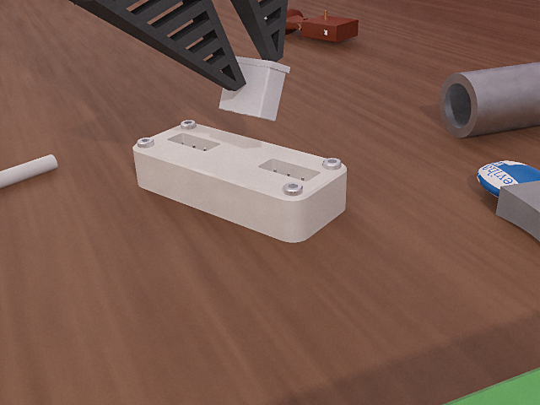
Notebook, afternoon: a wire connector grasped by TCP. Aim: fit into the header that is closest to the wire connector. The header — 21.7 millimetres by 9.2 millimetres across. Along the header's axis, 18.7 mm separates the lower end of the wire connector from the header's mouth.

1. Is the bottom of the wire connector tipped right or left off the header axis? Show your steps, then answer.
Bottom at [246, 114]
10 mm back along its center line: [252, 86]
If it were straight, that would be at [245, 86]
The difference has a component of 7.3 px right
At about 2.94 px/mm, that's 7.3 / 2.94 = 2.5 mm
Its tail end leans asin(2.5 / 10) = 14° that way, so its bottom points left
Answer: Left

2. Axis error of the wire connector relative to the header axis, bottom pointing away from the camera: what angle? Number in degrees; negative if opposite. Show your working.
If it were straight, the wire connector would be seen about 70° from end-on
It's seen about 90° from end-on
Its tail end leans 90 - 70 = 20° away from the camera, so its bottom points towards the camera
Answer: -20

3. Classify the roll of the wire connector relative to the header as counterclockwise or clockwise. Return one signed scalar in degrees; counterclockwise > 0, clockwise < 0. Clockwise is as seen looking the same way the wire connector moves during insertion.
-8

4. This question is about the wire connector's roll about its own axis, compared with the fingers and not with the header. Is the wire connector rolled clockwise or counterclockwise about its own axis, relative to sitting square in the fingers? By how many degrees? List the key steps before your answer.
Across its bottom, its midline runs from [237, 112] to [254, 116]
Square in the fingers, that would run from [236, 112] to [256, 116]
So it's rolled about 8° counterclockwise
Answer: Counterclockwise, 8°

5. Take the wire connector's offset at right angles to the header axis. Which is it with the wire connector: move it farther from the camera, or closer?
Move it closer to the camera, 5.5 mm.

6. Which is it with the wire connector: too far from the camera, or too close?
Too far from the camera, 5.5 mm.
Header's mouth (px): [288, 169]
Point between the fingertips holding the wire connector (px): [255, 73]
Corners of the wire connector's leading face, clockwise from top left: [217, 108], [235, 112], [276, 121], [258, 117]
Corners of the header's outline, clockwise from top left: [256, 166], [272, 158], [321, 172], [306, 181]
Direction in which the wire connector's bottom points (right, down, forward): [-0.22, 0.97, 0.14]
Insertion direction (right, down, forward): [0.03, 0.88, 0.47]
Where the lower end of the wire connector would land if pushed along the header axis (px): [248, 164]
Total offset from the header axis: 15.2 mm
